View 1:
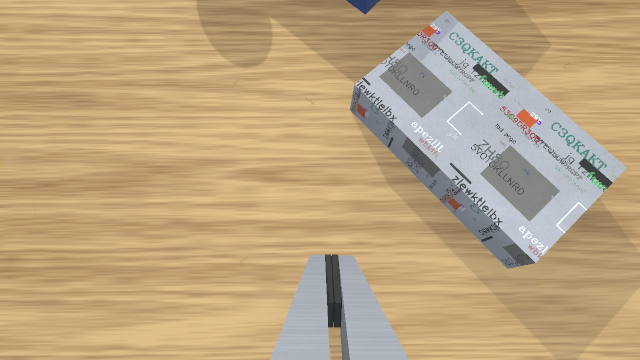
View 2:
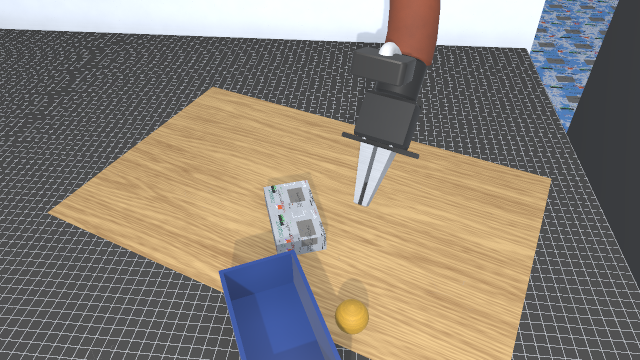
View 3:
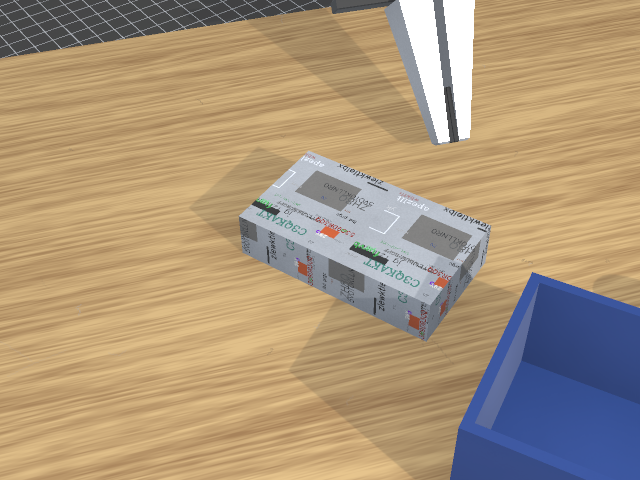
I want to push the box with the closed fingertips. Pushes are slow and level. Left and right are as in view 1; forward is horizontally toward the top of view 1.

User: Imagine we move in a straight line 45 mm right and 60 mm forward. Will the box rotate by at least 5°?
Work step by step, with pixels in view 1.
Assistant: The push goes from (331, 266) to (435, 124).
In view 1, it goes mostly up.
The center of mass is at (476, 136).
The push's line passes left of the center of mass.
Pushing up, left of the center of mass, turns it clockwise.
Answer: Yes.

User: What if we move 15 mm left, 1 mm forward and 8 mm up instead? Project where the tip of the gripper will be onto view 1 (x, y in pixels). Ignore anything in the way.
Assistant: (291, 260)

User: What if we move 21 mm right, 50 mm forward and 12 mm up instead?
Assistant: (385, 133)

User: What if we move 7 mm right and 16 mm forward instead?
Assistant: (349, 224)

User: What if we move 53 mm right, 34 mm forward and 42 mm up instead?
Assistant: (503, 144)

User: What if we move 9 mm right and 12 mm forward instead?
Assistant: (354, 235)
